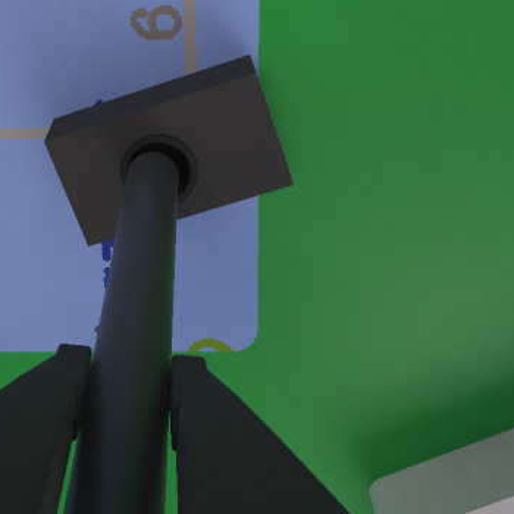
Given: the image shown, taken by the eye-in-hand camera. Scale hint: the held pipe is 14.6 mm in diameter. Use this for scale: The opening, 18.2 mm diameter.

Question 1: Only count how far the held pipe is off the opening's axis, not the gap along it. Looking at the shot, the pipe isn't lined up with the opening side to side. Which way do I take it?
Right

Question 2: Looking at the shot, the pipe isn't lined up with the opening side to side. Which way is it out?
Left
